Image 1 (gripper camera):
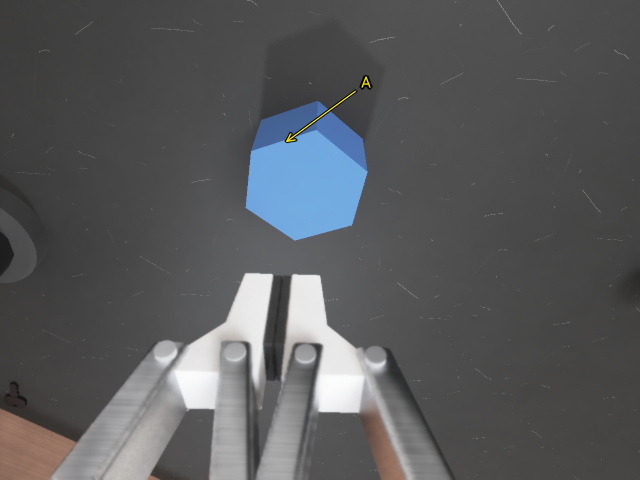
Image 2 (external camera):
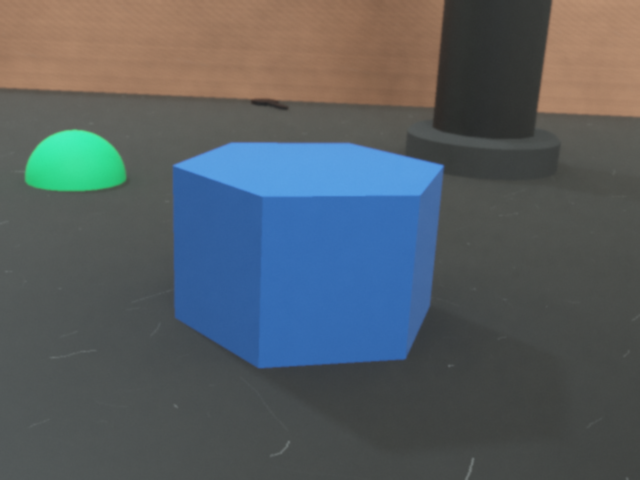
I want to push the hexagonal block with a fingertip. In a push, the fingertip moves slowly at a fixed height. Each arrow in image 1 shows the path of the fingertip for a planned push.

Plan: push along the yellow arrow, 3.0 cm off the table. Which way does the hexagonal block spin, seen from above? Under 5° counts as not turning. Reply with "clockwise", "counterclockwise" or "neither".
counterclockwise
